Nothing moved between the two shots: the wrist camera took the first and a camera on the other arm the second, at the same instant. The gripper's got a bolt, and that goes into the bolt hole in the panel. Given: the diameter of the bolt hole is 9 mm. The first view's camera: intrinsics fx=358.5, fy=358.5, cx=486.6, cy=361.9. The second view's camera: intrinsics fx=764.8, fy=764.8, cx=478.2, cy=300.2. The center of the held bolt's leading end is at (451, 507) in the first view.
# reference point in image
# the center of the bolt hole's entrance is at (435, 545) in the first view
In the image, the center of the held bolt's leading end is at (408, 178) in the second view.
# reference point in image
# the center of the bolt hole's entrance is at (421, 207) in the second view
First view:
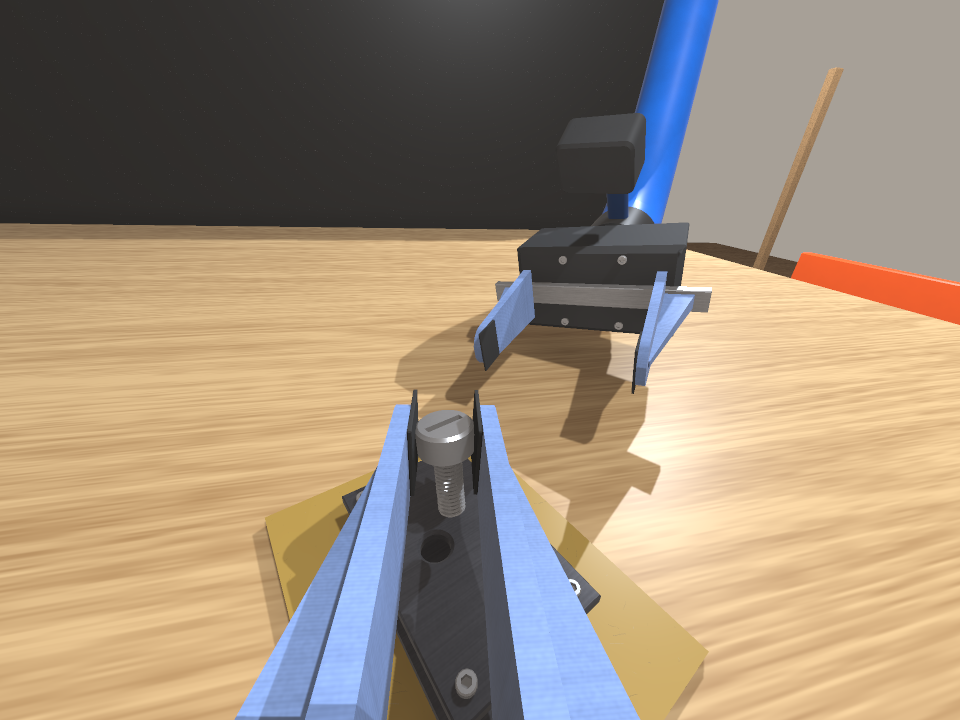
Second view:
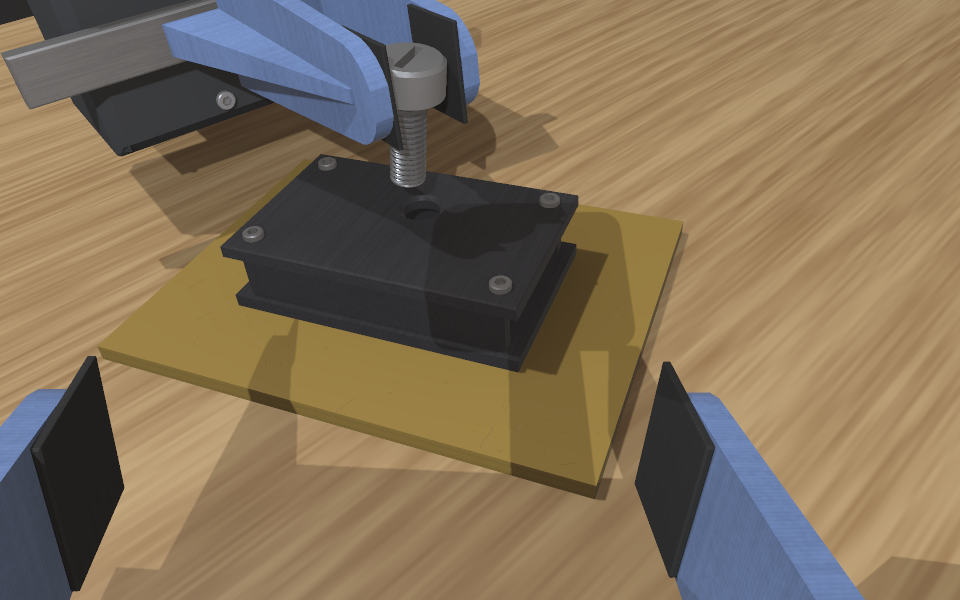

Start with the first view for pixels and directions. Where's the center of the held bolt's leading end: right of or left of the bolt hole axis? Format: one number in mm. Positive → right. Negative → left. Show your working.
Tip at (451, 507), bolt hole at (435, 545)
Gap along the axis ≈ 11.3 mm
Pushed straight in, it lands at (452, 533)
Its miss has a component of 16.8 px right
Scale that way ≈ 3.4 px/mm
Offset = 16.8 / 3.4 = 4.9 mm
Answer: 4.9
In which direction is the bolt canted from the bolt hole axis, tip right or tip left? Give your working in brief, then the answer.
Tip at (451, 507)
20 mm back along its center line: (446, 449)
If it were straight, that would be at (451, 454)
The difference has a component of 4.8 px left
At about 3.82 px/mm, that's 4.8 / 3.82 = 1.3 mm
Its rear end leans asin(1.3 / 20) = 4° that way, so its tip points right
Answer: Right
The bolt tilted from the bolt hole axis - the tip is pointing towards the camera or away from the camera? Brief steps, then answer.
If it were straight, the bolt would be seen about 40° from end-on
It's seen about 46° from end-on
Its rear end leans 46 - 40 = 6° away from the camera, so its tip points towards the camera
Answer: Towards
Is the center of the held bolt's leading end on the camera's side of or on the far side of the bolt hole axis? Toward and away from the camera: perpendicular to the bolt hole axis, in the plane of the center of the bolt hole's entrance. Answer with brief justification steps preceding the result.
The first view: tip at (451, 507), bolt hole at (435, 545)
The second view: tip at (408, 178), bolt hole at (421, 207)
Let g be the gap along the axis, d the offset away from the first view's camera, and s the offset to the right in the first view
s ≈ 4.9 mm
In the first view it looks 9.3 mm out along the axis: 0.58 g + 0.82 d - 0.03 s = 9.3
In the second view it looks 6.6 mm out along the axis: 0.85 g - 0.45 d - 0.28 s = 6.6
Solving: g = 11.3 mm, d = 3.6 mm
Answer: Far side
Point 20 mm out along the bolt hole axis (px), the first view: (433, 497)
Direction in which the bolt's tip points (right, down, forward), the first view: [0.03, 0.92, 0.38]
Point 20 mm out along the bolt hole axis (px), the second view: (413, 130)
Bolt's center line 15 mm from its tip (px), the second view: (408, 117)
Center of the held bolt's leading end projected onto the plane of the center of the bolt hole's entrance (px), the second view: (413, 221)
